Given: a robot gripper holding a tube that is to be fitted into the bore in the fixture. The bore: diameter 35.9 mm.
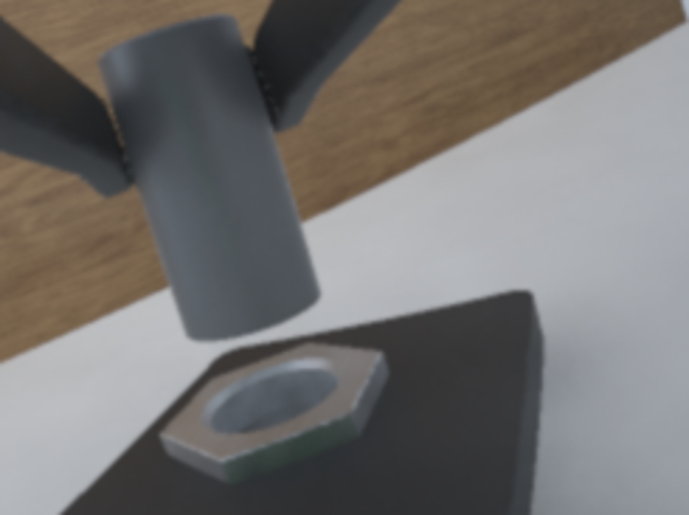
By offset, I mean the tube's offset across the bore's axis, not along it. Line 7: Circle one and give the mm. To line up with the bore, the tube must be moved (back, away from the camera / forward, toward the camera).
Back, away from the camera, 13.6 mm
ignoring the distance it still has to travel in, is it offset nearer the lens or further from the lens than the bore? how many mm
nearer the lens, 13.6 mm
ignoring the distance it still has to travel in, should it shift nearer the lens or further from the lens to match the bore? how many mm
further from the lens, 13.6 mm
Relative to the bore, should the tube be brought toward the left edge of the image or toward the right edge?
It should be brought toward the left edge.
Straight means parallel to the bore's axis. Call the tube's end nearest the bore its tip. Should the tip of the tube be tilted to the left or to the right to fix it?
The tip should be tilted to the right.
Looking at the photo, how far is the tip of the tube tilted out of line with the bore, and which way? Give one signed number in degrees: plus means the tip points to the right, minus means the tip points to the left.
-3°
